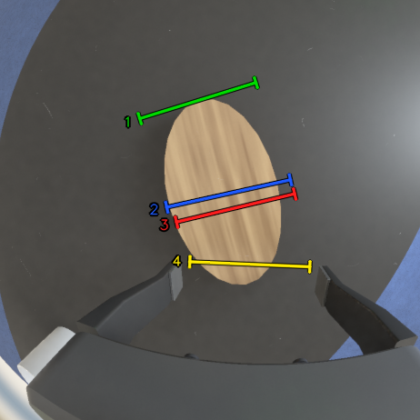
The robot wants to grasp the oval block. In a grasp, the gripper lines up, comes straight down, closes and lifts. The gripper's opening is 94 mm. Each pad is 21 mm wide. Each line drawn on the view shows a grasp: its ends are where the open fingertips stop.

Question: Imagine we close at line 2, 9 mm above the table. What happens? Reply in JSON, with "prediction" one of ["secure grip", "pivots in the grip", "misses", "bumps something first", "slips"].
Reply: {"prediction": "secure grip"}
